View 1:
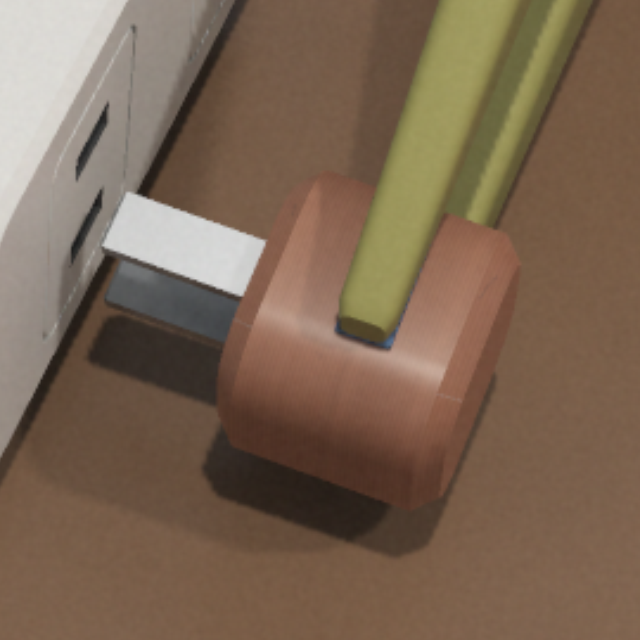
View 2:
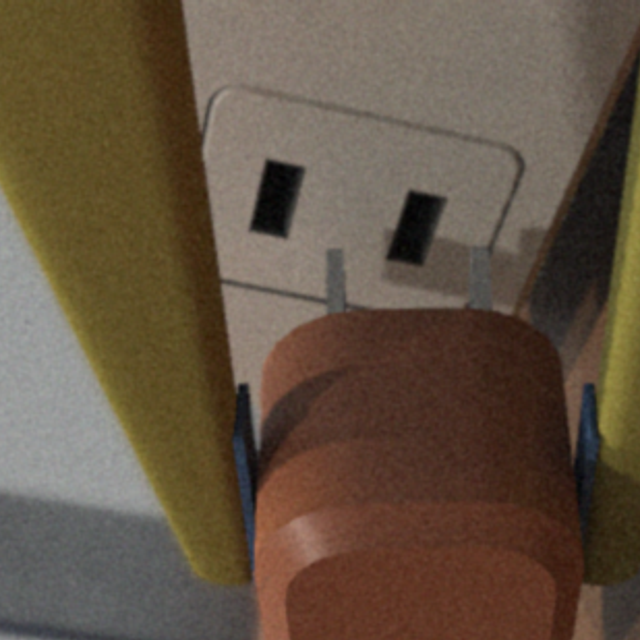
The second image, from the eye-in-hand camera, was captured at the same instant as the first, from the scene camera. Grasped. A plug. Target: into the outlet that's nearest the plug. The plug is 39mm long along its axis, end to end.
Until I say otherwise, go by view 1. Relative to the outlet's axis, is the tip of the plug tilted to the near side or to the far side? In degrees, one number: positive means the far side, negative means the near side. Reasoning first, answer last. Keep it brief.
If it were straight, the plug would be seen about 79° from end-on
It's seen about 80° from end-on
Its back end leans 80 - 79 = 1° to the far side, so its tip points to the near side
So: -1
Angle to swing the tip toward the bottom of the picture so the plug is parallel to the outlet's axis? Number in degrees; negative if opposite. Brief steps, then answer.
Tip at (112, 248)
30 mm back along its center line: (398, 350)
If it were straight, that would be at (400, 341)
The difference has a component of 9.6 px toward the bottom of the picture
At about 10.31 px/mm, that's 9.6 / 10.31 = 0.9 mm
Its back end leans asin(0.9 / 30) = 2° that way, so its tip points toward the top of the picture
So: +2
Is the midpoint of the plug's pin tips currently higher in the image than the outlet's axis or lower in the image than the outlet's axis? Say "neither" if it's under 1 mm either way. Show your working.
Tip at (112, 248), outlet at (89, 184)
Gap along the axis ≈ 3.5 mm
Pushed straight in, it lands at (79, 237)
Its miss has a component of 53.5 px toward the bottom of the picture
Scale that way ≈ 10.24 px/mm
Offset = 53.5 / 10.24 = 5.2 mm
So: lower
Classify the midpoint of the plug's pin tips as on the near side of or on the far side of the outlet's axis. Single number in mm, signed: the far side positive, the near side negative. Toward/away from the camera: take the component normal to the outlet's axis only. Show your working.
View 1: tip at (112, 248), outlet at (89, 184)
View 2: tip at (407, 270), outlet at (347, 214)
Let g be the gap along the axis, d the offset away from view 1's camera, and s the offset downward in view 1
s ≈ 5.2 mm
In view 1 it looks 4.1 mm out along the axis: 0.98 g + 0.21 d = 4.1
In view 2 it looks 5.5 mm across the axis (right is positive): 0.89 d + 0.45 s = 5.5
Solving: g = 3.4 mm, d = 3.6 mm
So: +3.6
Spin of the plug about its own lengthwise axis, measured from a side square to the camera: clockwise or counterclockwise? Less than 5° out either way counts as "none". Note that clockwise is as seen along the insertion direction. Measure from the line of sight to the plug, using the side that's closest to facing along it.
clockwise
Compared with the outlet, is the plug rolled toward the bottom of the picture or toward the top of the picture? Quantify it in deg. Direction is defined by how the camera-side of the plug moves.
15° down
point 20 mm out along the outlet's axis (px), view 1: (282, 246)
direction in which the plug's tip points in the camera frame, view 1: [-0.94, -0.33, 0.12]
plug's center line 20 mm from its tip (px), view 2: (413, 443)
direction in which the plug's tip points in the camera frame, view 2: [-0.03, -0.84, 0.55]
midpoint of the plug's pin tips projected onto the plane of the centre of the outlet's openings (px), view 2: (407, 244)
